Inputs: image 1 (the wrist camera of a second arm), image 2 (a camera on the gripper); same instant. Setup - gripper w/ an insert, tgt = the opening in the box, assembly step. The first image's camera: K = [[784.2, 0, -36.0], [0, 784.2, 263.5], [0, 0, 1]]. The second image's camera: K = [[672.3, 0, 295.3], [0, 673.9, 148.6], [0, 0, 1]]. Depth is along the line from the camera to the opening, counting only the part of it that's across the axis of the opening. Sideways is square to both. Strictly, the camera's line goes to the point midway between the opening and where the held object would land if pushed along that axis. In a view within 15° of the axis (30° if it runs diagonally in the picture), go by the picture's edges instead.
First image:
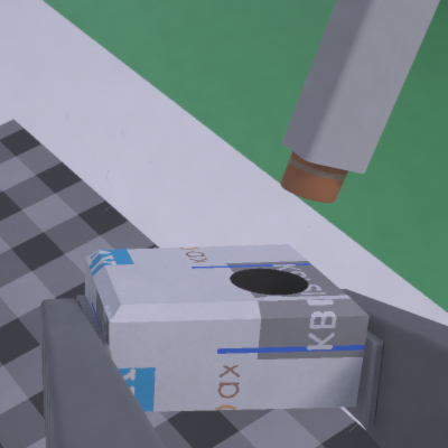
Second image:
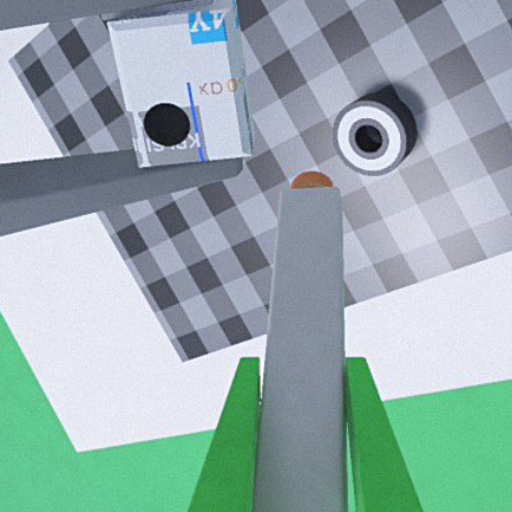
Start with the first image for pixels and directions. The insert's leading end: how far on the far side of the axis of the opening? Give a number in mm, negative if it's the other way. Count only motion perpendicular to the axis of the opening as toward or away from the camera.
36.0
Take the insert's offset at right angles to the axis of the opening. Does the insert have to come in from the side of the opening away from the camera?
Yes
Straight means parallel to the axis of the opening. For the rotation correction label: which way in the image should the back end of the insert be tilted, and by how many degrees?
Left, 15°
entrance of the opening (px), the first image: [268, 281]
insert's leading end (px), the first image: [307, 193]
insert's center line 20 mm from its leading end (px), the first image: [351, 85]
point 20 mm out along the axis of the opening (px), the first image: [281, 146]
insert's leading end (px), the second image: [312, 186]
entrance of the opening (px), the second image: [166, 124]
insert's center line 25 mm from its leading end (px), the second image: [309, 266]
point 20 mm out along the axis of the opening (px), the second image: [149, 159]
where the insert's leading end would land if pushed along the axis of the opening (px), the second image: [311, 178]
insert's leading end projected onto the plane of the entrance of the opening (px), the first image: [304, 216]
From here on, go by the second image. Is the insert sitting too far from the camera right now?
Yes
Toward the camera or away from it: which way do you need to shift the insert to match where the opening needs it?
Toward
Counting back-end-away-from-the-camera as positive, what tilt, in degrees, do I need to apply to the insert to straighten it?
-15 degrees
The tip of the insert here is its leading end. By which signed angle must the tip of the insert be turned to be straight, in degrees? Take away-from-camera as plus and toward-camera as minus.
+15°
